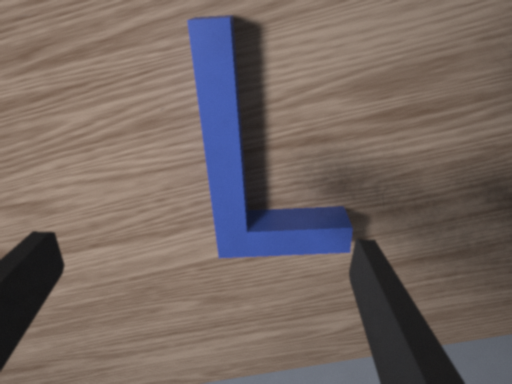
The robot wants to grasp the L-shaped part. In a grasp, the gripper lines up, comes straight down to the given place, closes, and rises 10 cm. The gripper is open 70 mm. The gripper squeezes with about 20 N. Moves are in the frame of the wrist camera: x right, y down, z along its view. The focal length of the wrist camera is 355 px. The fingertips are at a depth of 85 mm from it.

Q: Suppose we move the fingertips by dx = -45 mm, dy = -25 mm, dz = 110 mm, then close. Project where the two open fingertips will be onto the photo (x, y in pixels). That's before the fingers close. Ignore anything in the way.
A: (89, 171) and (217, 175)

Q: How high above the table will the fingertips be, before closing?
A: 11 mm

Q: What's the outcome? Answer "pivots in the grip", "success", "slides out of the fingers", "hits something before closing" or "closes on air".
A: hits something before closing

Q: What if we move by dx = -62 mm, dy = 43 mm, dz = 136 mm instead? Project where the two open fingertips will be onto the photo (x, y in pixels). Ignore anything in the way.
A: (81, 283) and (194, 285)

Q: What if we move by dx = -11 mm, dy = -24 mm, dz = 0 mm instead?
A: (15, 146) and (308, 154)

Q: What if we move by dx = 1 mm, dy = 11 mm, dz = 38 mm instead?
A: (122, 264) and (324, 269)

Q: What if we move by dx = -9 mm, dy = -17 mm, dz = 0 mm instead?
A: (21, 176) and (314, 184)

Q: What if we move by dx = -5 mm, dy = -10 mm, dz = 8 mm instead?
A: (57, 204) and (325, 211)

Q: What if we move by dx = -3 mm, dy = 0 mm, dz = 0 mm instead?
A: (47, 248) and (339, 255)

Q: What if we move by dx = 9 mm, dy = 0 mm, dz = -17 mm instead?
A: (55, 263) and (420, 271)

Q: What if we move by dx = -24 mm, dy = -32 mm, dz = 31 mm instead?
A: (36, 134) and (252, 140)
